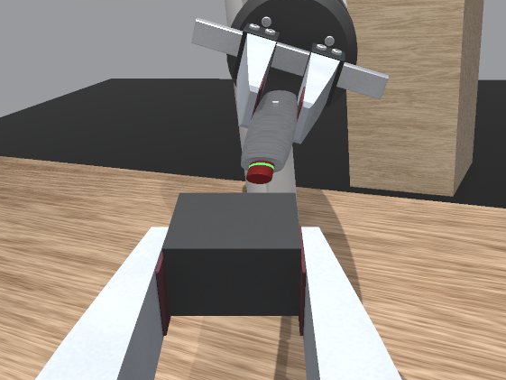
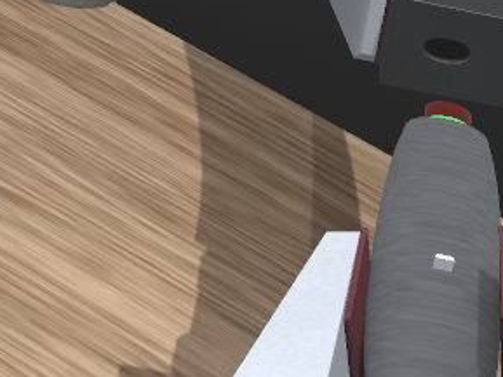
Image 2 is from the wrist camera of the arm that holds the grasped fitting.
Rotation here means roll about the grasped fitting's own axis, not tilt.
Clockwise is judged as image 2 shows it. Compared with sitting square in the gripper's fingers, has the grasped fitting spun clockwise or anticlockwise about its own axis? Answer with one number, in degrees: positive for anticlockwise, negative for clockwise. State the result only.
-15.3

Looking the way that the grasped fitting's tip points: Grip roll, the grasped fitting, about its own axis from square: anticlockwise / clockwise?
clockwise

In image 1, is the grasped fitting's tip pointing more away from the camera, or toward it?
toward

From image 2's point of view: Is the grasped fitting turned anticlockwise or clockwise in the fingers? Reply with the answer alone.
clockwise
